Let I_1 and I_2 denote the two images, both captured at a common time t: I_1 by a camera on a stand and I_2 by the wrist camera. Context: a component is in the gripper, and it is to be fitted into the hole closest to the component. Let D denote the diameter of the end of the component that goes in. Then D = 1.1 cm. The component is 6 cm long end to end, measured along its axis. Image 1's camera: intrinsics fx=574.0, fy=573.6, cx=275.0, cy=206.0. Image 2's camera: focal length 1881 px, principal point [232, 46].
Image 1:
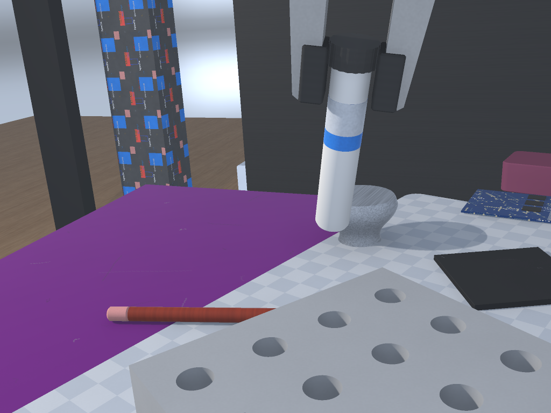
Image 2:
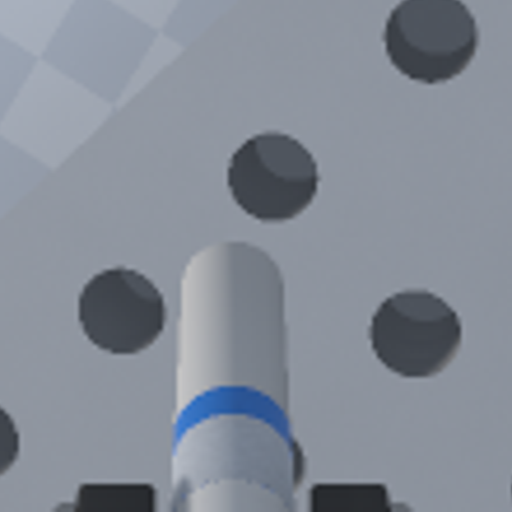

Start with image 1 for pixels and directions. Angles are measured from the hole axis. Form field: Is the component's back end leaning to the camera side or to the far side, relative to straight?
The back end leans 15° to the camera side.

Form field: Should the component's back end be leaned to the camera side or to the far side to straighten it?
The back end should be leaned 15° to the far side.

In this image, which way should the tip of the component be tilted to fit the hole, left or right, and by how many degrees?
Right, 7 degrees

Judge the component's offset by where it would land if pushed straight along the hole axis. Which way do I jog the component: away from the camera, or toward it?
away
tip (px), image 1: [331, 222]
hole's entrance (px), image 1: [334, 319]
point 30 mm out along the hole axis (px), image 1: [332, 240]
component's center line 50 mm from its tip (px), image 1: [350, 76]
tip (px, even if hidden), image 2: [232, 281]
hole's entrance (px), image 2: [272, 177]
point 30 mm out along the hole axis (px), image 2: [240, 230]
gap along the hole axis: 38.0 mm
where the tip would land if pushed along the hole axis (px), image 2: [275, 206]
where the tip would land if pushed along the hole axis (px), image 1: [334, 325]
